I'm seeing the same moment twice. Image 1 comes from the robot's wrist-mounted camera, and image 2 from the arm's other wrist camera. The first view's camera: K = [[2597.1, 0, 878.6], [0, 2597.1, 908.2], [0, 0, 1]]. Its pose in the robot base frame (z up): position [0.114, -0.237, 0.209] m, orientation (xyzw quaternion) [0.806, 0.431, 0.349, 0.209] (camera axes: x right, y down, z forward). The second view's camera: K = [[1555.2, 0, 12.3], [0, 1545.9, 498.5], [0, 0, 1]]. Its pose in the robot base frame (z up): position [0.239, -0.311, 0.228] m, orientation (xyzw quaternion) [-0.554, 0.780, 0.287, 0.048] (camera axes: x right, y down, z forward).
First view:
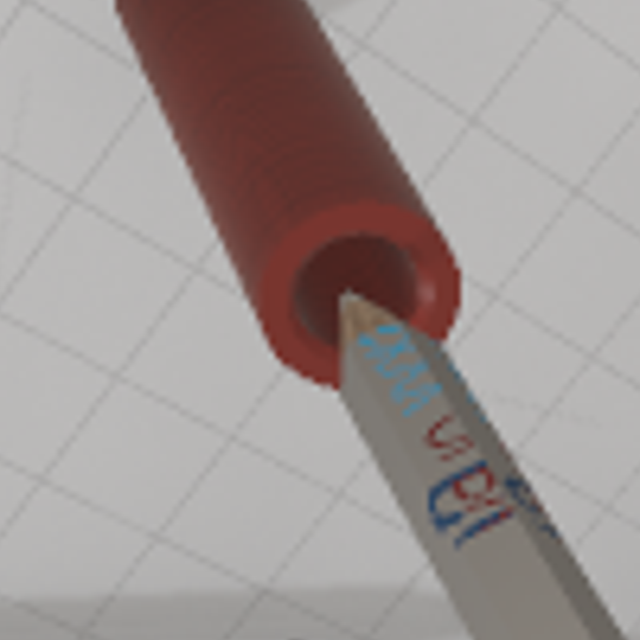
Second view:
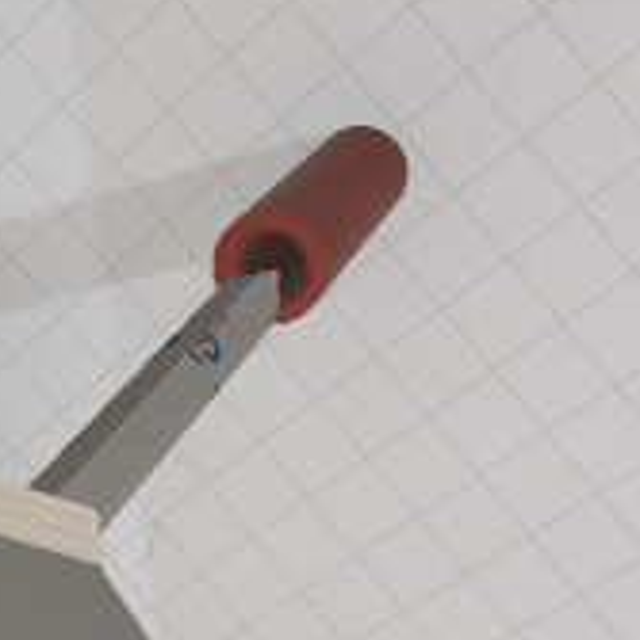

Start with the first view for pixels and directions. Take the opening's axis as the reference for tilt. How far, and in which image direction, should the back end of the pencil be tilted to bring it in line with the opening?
2° to the left

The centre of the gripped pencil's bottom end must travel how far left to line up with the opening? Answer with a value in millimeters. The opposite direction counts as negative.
-1

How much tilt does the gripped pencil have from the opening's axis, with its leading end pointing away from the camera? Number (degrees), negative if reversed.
2
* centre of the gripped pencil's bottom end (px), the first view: (348, 297)
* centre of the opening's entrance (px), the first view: (361, 298)
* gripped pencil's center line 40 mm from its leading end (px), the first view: (529, 608)
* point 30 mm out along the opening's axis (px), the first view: (486, 539)
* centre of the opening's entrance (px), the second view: (268, 268)
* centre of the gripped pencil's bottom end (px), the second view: (275, 273)
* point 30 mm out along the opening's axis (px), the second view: (193, 347)
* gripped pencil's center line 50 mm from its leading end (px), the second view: (128, 439)
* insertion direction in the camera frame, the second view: [0.39, -0.39, 0.83]
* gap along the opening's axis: 0 mm
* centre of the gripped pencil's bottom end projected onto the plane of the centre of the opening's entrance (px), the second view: (276, 272)
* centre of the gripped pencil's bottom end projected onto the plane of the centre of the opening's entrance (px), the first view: (347, 295)

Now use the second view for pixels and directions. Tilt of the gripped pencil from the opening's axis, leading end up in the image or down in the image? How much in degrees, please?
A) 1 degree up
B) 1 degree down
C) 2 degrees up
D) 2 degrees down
C
